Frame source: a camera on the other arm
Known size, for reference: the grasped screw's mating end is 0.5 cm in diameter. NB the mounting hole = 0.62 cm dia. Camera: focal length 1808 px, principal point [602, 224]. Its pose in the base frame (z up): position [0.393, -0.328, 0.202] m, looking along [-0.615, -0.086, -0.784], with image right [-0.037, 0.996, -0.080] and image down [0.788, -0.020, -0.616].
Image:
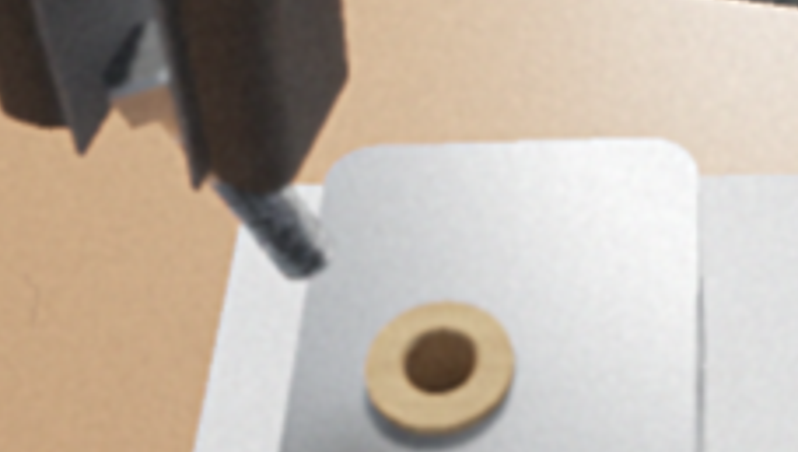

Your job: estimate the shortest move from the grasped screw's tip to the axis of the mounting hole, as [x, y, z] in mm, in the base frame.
[1.9, 8.6, 0.0]

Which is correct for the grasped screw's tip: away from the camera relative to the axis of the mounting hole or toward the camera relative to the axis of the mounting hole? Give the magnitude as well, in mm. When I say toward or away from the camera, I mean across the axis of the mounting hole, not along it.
4.7 mm away

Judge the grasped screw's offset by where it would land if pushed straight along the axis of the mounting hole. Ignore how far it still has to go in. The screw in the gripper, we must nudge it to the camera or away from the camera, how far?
To the camera, 4.7 mm.

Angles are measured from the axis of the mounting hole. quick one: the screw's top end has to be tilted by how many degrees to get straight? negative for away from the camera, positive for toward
+13°

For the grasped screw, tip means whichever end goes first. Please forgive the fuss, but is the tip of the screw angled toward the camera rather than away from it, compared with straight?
Yes

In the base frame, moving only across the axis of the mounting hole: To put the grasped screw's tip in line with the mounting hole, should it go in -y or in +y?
+y

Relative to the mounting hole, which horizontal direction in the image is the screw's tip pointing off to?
Right

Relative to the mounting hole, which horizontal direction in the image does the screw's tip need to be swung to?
Left

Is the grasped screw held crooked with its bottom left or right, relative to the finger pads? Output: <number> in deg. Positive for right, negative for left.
29

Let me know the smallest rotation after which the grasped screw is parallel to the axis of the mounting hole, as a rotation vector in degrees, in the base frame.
[-19, 6, 0]

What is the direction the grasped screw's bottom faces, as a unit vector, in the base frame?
[0.10, 0.33, -0.94]
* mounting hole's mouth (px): [439, 361]
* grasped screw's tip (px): [309, 259]
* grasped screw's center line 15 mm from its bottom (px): [204, 125]
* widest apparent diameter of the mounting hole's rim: 76 px
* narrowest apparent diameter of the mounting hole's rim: 61 px
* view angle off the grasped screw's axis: 54 degrees

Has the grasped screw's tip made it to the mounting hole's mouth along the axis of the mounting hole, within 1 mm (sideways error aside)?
no
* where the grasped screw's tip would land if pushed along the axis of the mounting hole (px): [338, 344]
